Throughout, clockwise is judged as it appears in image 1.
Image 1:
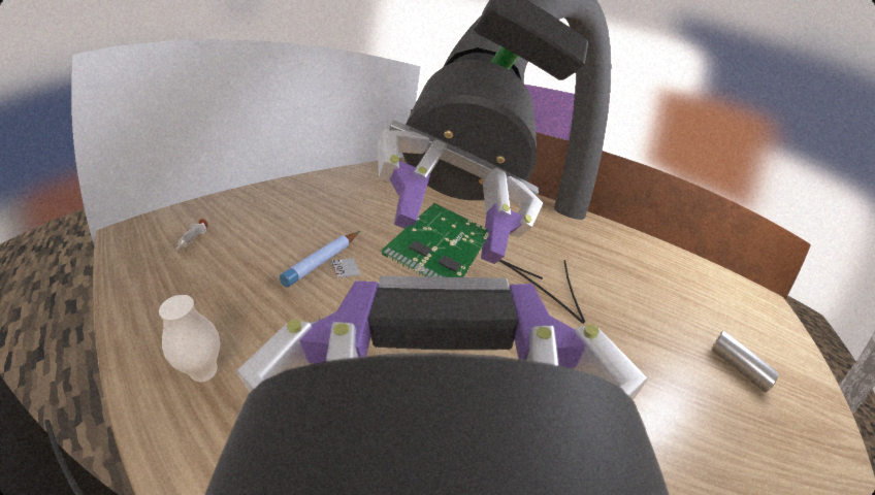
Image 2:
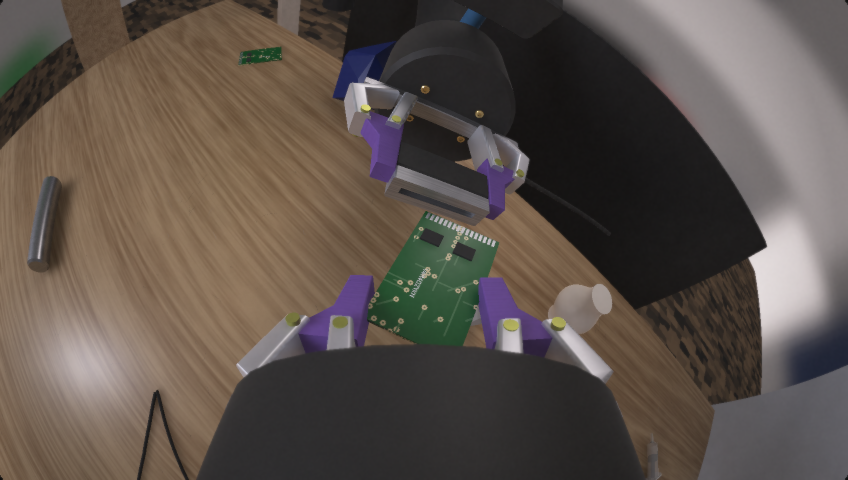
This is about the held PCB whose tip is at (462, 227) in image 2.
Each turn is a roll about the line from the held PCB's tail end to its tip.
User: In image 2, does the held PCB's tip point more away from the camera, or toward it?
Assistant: away
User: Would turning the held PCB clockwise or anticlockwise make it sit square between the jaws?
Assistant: clockwise
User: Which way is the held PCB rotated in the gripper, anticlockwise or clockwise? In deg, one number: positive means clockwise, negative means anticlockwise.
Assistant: -9.3
